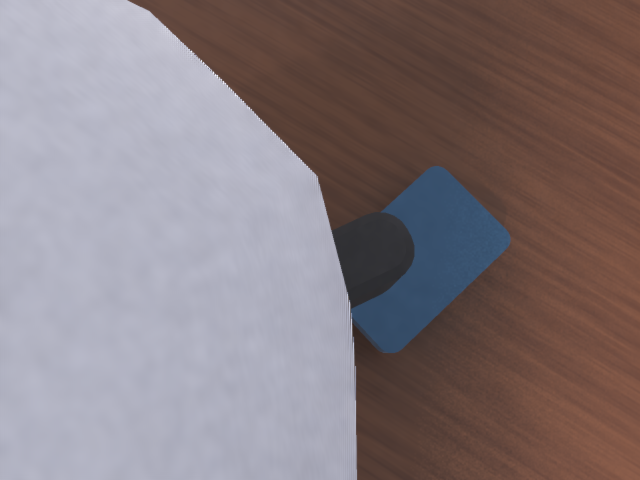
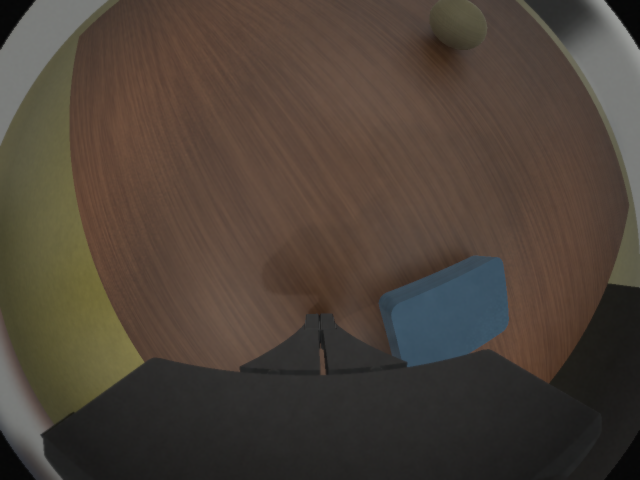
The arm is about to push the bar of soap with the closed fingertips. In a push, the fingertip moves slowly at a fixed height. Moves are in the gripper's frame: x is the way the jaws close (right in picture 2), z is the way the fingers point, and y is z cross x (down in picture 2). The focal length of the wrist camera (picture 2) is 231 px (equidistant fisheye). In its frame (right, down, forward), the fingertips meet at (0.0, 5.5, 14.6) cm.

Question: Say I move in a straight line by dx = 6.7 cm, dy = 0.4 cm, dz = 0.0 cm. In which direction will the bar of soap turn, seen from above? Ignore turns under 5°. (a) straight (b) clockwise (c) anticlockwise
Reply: a
